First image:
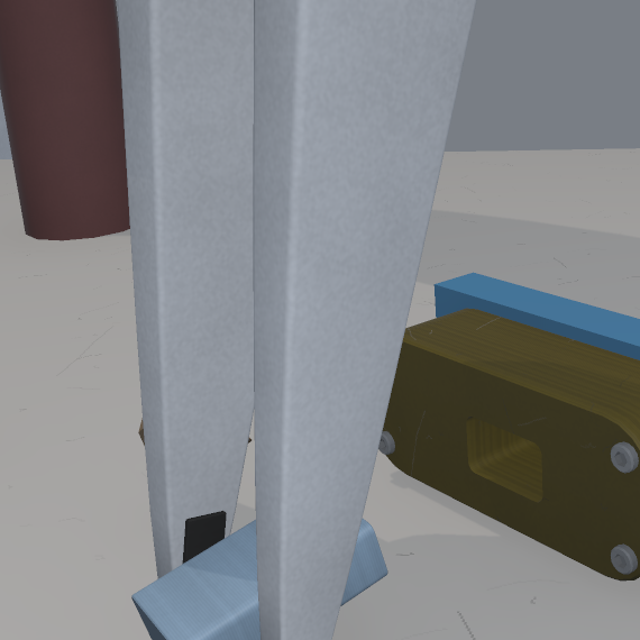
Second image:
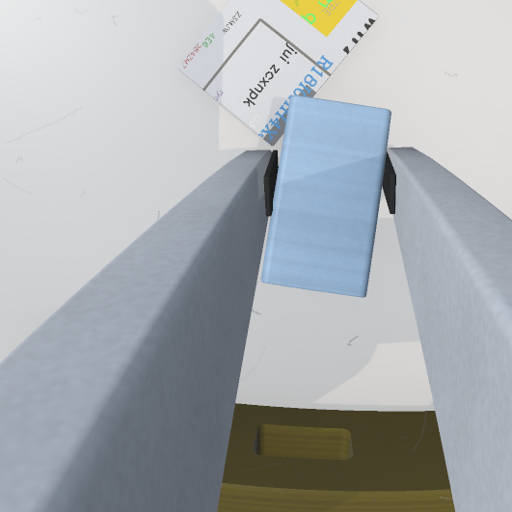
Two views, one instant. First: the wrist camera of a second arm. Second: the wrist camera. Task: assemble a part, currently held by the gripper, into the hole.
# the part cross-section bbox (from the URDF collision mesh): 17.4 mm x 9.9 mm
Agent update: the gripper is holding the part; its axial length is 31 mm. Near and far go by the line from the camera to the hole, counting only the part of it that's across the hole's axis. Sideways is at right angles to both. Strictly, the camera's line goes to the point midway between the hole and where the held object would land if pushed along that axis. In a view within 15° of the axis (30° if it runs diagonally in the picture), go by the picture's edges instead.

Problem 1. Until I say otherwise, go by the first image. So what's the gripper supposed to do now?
Swing the part's rear end 8.2° toward the top of the picture and 12.1° nearer to the camera, pivoting on its tip. Then slide it straight in.

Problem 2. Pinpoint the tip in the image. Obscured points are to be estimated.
(350, 527)

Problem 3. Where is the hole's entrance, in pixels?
(503, 458)

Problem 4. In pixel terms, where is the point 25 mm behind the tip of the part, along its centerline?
(205, 621)

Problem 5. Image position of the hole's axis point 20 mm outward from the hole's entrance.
(411, 500)

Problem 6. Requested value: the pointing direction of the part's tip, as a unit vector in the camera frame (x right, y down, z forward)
[0.78, -0.44, 0.45]

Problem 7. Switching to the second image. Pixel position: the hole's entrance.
(303, 441)

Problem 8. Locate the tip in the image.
(313, 288)

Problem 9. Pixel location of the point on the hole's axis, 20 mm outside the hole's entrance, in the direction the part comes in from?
(308, 349)

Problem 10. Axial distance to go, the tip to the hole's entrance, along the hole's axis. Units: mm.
31.6 mm

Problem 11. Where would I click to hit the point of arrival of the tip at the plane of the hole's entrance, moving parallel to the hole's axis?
(304, 441)

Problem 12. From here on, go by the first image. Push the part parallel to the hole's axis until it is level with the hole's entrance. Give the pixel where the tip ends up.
(502, 458)

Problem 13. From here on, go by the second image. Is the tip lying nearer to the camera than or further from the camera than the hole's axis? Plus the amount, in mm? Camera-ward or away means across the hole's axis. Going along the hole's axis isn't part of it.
Further, 0.1 mm
